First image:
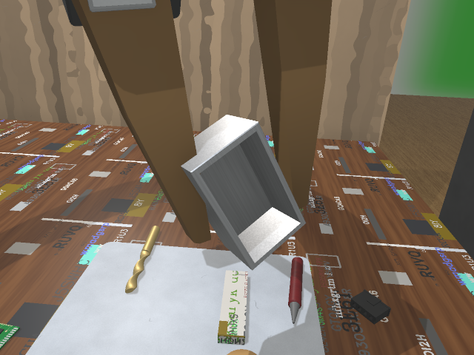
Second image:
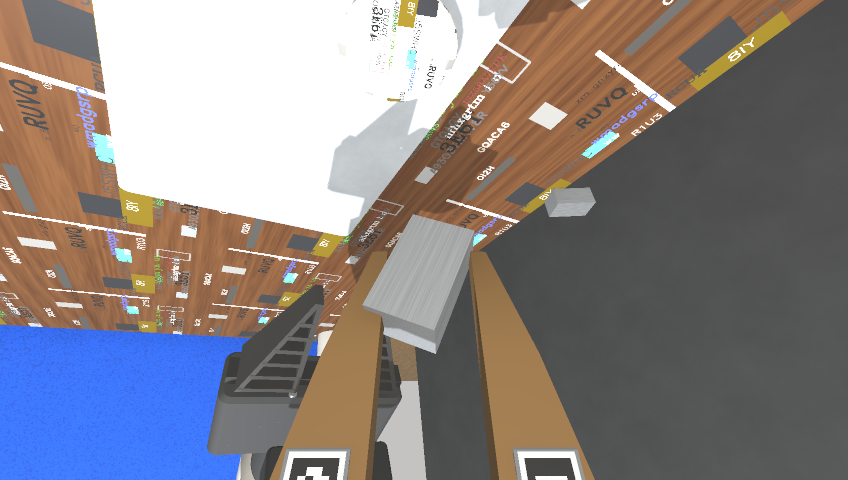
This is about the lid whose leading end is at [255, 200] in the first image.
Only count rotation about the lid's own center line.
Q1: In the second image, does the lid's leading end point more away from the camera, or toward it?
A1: Away

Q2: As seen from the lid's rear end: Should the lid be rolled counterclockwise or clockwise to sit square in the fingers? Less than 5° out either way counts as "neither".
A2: Counterclockwise
